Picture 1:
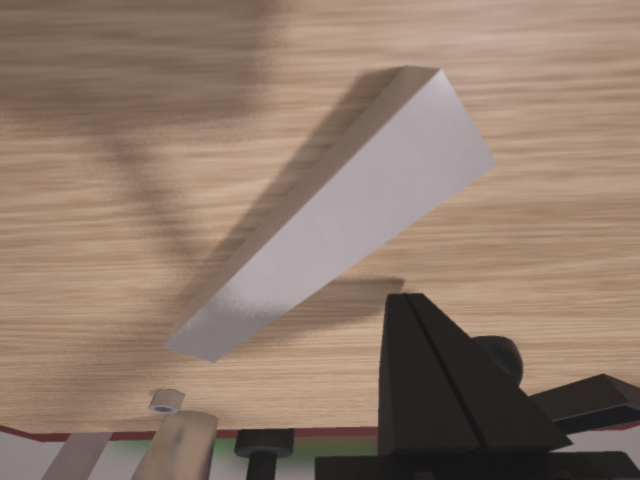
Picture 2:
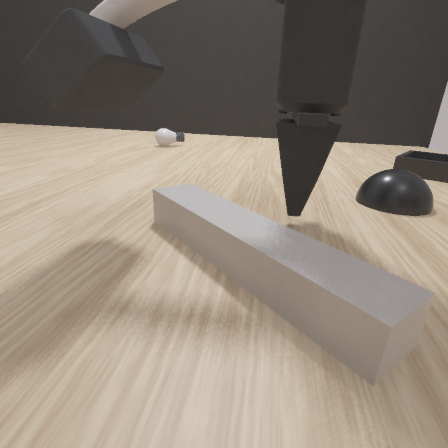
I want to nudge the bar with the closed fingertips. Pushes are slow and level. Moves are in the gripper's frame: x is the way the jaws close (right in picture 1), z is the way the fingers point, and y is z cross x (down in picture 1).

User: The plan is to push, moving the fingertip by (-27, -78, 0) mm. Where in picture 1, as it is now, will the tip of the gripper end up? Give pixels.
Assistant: (367, 139)

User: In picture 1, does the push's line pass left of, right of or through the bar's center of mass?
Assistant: Right of it

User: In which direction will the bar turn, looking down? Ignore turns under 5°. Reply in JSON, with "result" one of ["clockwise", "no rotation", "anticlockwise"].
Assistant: {"result": "anticlockwise"}
